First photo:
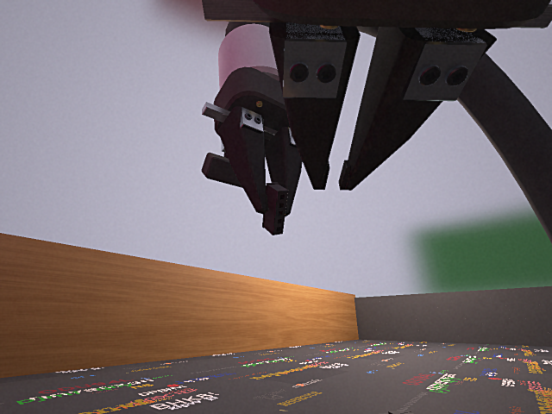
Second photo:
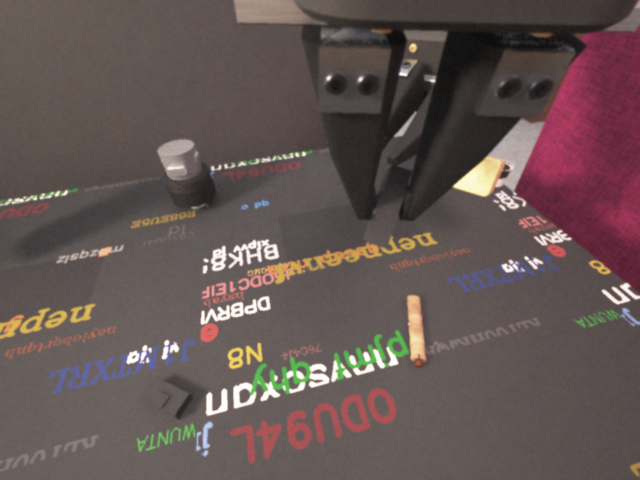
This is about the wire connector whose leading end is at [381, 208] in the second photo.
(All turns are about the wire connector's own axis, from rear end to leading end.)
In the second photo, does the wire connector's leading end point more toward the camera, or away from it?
Away
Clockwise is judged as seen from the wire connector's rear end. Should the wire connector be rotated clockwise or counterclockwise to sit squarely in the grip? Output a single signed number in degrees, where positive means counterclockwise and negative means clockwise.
+16
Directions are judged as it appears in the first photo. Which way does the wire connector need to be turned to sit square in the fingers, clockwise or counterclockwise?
Clockwise
